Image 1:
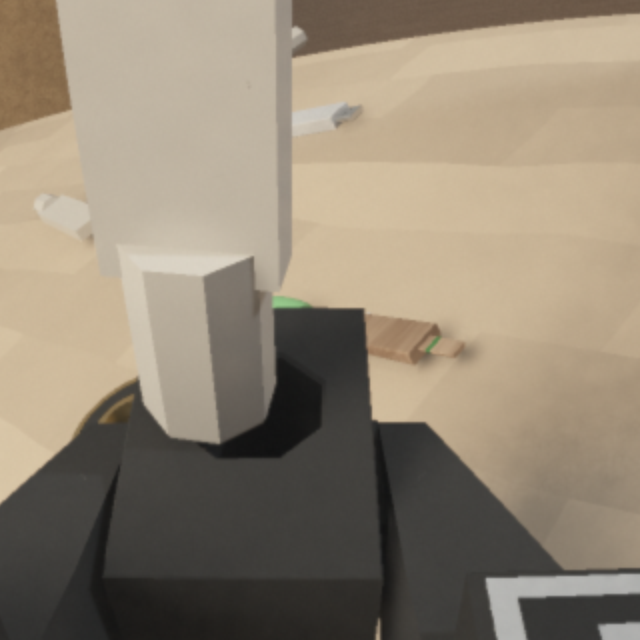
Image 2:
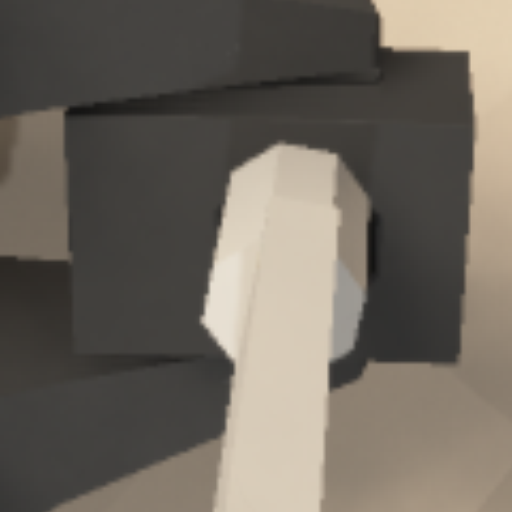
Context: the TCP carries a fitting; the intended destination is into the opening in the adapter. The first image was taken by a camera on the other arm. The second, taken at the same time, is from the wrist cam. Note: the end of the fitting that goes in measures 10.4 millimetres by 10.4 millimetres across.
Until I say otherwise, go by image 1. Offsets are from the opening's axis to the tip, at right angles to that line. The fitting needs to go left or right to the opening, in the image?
Right
